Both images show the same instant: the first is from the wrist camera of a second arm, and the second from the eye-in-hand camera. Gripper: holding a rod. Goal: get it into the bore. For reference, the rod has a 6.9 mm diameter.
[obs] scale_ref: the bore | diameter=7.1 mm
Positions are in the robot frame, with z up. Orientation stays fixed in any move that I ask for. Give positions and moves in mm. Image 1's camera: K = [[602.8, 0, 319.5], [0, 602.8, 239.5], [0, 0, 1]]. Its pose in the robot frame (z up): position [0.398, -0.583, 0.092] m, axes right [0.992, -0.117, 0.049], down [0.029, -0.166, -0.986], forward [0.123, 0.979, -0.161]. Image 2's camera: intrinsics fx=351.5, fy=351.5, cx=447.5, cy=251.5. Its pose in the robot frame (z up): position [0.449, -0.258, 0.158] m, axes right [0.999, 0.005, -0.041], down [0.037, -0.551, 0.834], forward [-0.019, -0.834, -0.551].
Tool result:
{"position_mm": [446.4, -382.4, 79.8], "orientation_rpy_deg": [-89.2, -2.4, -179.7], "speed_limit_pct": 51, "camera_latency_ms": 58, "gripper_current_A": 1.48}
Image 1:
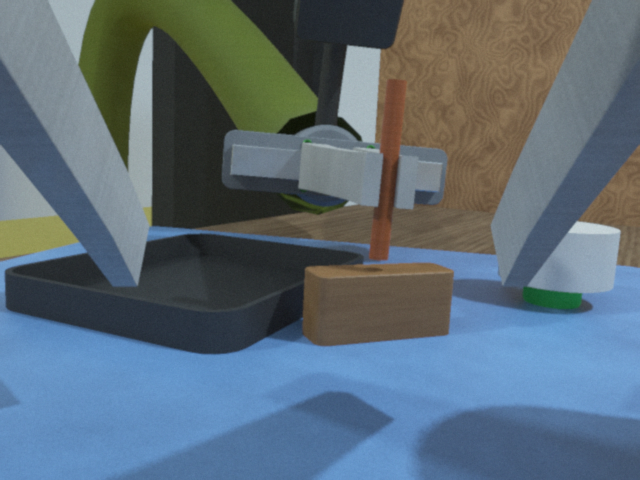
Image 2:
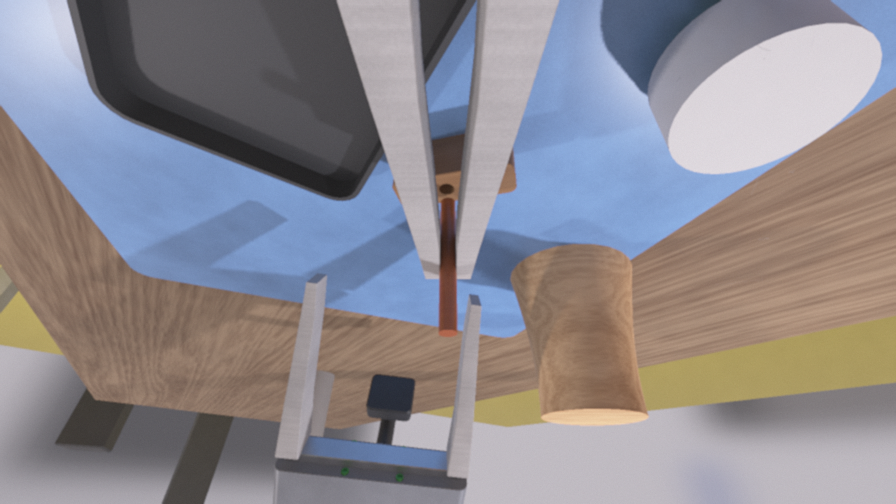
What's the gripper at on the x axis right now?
446.4

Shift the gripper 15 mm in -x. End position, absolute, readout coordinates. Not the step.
[431.4, -382.4, 79.8]
